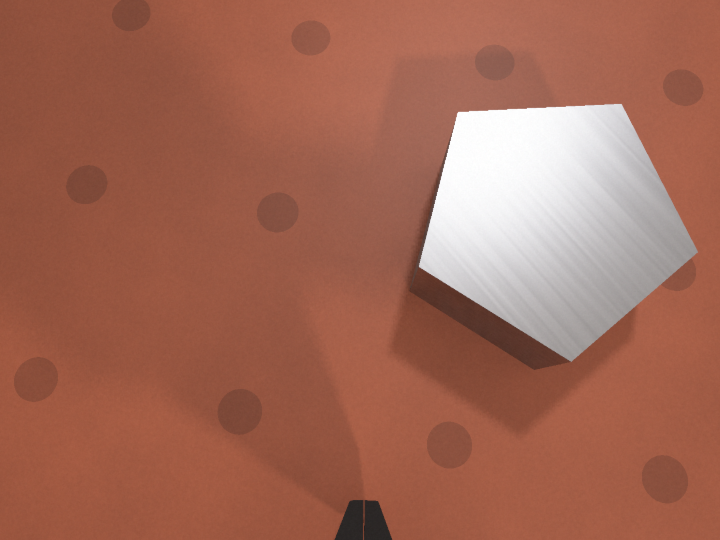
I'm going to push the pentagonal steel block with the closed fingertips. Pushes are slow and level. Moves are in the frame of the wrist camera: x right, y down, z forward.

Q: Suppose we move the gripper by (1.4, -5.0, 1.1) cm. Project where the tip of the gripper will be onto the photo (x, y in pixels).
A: (428, 263)

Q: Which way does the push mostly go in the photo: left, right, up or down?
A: up

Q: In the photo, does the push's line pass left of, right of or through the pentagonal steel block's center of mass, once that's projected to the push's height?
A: Left of it

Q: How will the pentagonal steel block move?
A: It slides, and turns clockwise by about 15° (seen from above).
